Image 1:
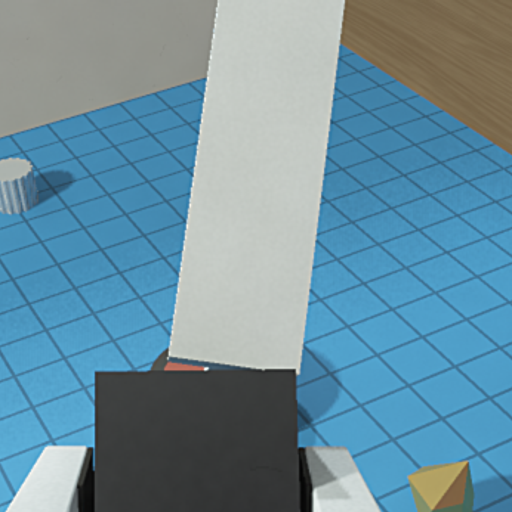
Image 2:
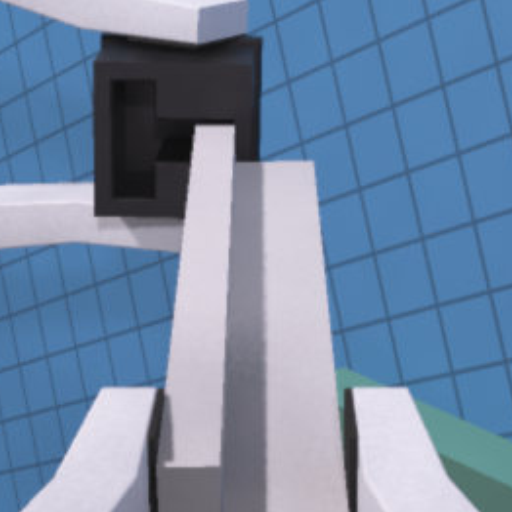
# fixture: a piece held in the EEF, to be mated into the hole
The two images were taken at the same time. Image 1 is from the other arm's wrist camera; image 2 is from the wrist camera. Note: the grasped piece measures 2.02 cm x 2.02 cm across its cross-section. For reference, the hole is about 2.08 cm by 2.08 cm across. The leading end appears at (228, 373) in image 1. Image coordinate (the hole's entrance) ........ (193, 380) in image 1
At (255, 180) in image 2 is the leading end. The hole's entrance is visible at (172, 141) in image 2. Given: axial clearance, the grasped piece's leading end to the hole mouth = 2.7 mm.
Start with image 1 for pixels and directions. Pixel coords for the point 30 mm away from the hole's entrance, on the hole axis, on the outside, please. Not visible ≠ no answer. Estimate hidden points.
(190, 184)

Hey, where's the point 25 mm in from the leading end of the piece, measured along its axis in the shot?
(248, 225)

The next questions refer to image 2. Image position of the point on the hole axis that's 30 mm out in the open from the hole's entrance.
(159, 178)

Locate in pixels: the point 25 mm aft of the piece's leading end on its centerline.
(255, 237)

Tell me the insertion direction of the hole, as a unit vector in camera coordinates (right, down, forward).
[0.00, -0.27, 0.96]

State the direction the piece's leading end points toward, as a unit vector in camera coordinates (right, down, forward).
[-0.02, -0.41, 0.91]

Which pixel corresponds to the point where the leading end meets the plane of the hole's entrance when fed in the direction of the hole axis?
(255, 177)

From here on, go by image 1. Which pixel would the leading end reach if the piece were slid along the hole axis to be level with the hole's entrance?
(228, 390)

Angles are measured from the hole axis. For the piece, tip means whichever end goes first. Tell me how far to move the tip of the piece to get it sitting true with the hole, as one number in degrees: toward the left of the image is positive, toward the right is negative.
-8°

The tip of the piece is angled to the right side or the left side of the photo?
It is angled to the left side.

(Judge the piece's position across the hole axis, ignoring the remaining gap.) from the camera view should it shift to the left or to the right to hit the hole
to the left

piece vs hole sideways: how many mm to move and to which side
5.4 mm, left

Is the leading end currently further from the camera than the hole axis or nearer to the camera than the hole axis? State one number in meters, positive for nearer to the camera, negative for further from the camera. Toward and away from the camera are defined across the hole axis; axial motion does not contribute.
-0.0150

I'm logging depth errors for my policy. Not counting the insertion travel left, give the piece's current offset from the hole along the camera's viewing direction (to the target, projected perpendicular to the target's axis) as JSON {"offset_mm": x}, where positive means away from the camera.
{"offset_mm": 15.0}

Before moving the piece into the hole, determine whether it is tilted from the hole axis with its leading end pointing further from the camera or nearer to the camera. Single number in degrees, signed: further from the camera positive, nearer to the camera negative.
-1
